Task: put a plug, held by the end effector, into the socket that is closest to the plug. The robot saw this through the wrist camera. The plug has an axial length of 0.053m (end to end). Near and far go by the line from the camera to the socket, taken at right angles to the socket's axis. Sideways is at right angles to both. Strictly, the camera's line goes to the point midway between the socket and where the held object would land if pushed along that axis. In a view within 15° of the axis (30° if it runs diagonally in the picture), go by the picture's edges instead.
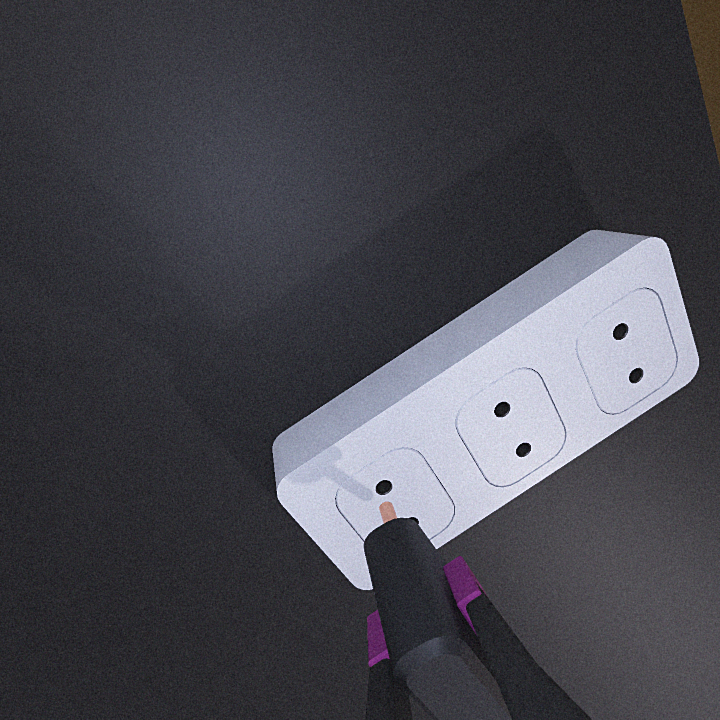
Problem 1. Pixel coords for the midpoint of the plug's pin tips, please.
(400, 525)
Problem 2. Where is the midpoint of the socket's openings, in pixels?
(397, 506)
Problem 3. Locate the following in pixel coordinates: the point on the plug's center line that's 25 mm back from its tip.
(424, 592)
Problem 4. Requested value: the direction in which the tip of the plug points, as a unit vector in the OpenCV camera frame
[-0.17, -0.38, 0.91]
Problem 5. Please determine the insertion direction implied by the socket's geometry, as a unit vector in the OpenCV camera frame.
[-0.22, -0.34, 0.91]
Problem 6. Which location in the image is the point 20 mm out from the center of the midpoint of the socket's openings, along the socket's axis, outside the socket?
(417, 548)
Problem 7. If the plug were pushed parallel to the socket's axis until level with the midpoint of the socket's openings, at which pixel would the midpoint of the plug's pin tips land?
(390, 503)
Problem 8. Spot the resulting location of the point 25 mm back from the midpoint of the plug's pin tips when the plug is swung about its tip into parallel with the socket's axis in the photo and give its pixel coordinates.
(429, 589)
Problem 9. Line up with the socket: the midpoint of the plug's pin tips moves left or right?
right
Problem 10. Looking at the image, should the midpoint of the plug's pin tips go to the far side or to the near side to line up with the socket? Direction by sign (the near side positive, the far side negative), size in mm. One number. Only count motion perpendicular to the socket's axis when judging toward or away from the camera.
-2.3
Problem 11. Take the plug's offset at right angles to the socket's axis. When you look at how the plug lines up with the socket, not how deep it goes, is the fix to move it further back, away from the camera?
Yes
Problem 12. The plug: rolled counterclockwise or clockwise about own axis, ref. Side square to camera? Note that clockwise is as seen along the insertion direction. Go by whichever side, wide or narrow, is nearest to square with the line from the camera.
counterclockwise
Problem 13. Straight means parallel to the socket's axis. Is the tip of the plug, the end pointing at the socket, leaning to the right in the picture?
Yes
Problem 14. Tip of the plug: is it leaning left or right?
Right.
